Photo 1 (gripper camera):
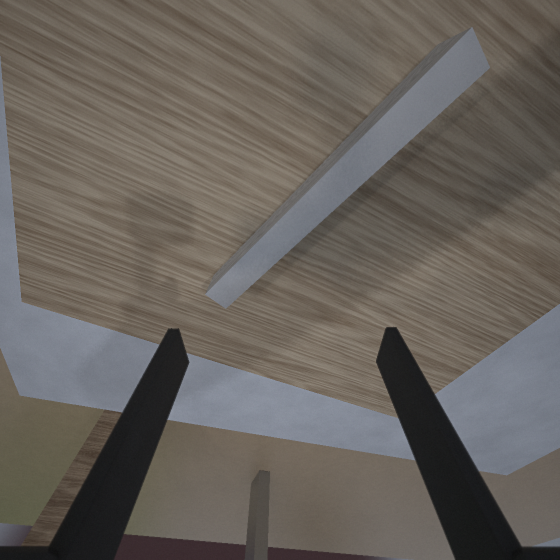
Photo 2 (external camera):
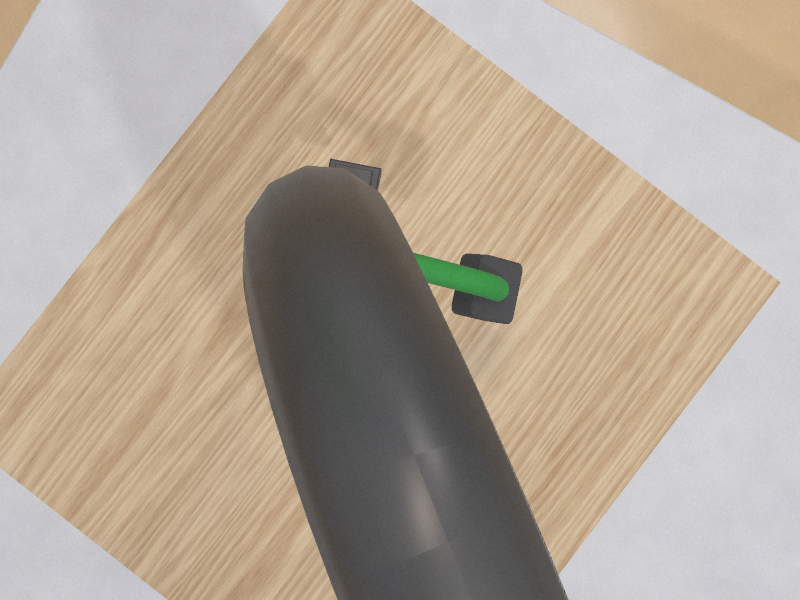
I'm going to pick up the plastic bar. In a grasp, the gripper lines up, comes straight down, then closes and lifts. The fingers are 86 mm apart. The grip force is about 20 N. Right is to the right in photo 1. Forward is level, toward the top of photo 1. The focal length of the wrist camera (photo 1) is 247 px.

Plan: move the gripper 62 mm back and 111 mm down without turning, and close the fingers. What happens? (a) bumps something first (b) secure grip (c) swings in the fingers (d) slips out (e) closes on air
e

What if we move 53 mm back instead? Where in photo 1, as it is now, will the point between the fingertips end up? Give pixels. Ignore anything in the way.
(281, 410)

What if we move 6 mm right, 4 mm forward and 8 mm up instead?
(296, 351)

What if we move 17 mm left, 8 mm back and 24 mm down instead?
(250, 321)

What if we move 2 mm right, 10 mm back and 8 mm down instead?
(285, 346)
